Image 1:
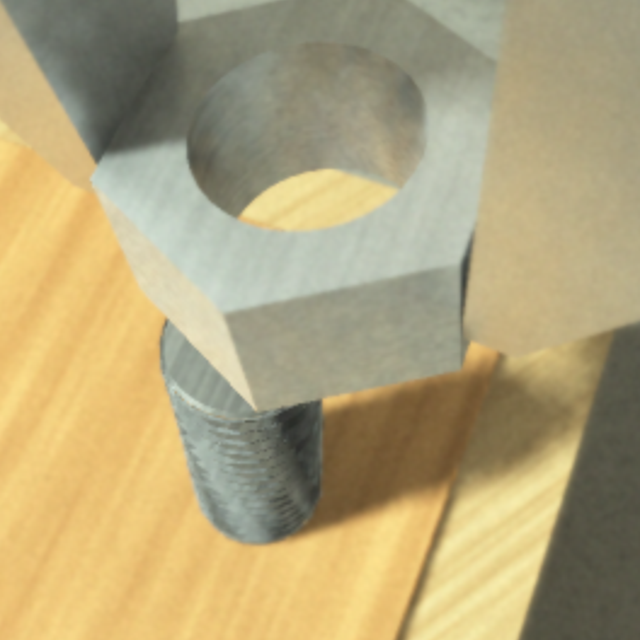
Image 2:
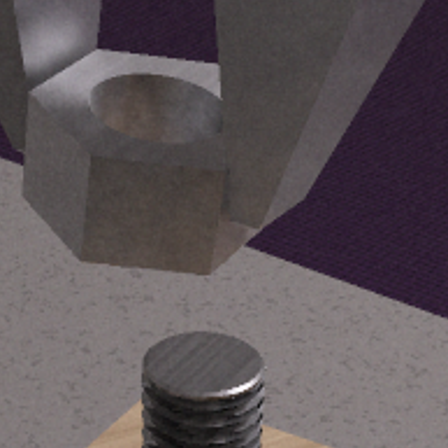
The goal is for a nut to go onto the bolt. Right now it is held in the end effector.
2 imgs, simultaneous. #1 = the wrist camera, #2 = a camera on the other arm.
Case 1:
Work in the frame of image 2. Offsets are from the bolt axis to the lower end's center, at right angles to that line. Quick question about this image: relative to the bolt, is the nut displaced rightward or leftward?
It's displaced leftward.
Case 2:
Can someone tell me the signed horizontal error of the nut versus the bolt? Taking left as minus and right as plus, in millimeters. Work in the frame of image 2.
-7.5 mm
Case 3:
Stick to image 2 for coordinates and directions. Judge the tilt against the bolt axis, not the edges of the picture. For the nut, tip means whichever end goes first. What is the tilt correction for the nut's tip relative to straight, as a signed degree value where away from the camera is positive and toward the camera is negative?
-4°
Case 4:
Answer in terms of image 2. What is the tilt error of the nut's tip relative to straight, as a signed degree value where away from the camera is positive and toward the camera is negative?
+4°
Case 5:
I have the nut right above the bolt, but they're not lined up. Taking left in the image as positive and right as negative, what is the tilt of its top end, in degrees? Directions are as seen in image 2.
-6°
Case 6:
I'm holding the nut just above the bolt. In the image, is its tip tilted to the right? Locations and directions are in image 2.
No
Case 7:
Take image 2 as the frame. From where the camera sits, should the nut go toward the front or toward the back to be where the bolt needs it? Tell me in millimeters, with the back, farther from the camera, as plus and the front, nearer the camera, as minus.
-3.1 mm
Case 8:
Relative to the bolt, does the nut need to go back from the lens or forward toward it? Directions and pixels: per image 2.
Forward toward the lens, 3.1 mm.
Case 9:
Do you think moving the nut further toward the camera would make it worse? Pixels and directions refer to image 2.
No
